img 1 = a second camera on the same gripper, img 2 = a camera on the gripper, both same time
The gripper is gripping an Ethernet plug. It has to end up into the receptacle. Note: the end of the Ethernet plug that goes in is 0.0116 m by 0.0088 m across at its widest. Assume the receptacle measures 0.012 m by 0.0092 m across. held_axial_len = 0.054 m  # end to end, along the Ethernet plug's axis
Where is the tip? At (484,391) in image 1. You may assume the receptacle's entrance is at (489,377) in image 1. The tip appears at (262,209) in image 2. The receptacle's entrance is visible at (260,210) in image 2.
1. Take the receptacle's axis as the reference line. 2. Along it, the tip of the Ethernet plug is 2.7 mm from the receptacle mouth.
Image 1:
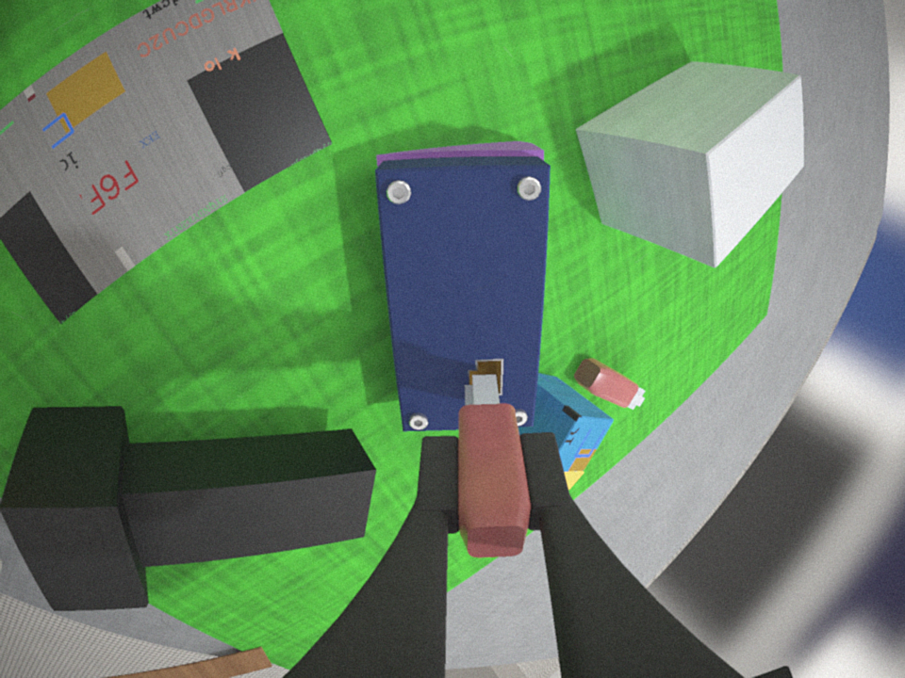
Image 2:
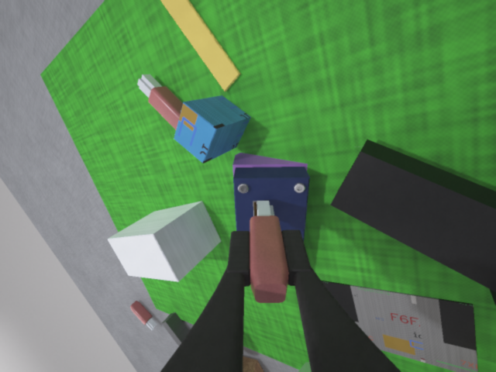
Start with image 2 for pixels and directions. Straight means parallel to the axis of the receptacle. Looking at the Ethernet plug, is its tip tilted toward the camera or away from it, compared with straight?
toward
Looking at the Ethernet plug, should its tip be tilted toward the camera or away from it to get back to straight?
away
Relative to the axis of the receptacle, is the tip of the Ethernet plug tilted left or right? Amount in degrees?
Left, 1°
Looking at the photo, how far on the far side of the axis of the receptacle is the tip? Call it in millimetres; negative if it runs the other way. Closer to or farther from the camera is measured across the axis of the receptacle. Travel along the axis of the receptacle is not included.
-2.8
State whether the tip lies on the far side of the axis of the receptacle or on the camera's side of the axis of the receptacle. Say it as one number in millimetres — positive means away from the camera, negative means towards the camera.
-2.8
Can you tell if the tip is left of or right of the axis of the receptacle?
Right
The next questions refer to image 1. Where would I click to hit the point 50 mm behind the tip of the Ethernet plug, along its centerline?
(494,528)
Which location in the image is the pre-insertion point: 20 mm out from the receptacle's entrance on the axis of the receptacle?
(495,422)
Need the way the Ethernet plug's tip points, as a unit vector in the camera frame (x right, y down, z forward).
[0.01, -0.47, 0.88]
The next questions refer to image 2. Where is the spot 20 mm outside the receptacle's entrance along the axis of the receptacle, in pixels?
(260,232)
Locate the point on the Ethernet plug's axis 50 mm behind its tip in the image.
(269,285)
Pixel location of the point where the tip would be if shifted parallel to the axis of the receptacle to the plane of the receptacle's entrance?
(262,206)
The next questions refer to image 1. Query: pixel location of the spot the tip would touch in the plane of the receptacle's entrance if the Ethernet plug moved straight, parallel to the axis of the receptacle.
(483,385)
